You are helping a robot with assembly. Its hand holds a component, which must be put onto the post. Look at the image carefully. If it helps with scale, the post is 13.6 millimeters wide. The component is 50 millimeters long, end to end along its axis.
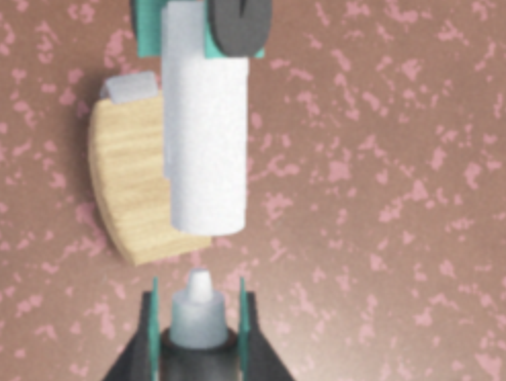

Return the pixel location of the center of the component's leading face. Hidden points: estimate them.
(207, 224)

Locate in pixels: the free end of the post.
(198, 270)

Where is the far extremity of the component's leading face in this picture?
(206, 215)

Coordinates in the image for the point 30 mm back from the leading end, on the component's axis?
(207, 94)

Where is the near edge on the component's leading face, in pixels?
(207, 235)

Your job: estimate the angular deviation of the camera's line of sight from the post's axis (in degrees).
70.6°

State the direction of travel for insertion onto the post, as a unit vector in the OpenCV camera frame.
[0.00, 0.97, 0.23]

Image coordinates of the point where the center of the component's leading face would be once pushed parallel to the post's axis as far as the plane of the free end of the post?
(206, 266)

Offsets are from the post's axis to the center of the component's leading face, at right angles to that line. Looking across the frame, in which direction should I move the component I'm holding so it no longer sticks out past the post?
To the left.

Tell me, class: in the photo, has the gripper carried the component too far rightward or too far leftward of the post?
It has carried it too far rightward.

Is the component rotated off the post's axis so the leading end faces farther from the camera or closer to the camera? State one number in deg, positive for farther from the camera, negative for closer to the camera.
0.0

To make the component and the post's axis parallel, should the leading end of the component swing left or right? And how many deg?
0.0°

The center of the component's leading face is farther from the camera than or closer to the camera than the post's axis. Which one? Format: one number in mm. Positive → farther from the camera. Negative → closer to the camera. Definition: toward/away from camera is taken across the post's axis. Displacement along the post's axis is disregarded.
2.8

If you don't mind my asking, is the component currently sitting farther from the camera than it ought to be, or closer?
farther
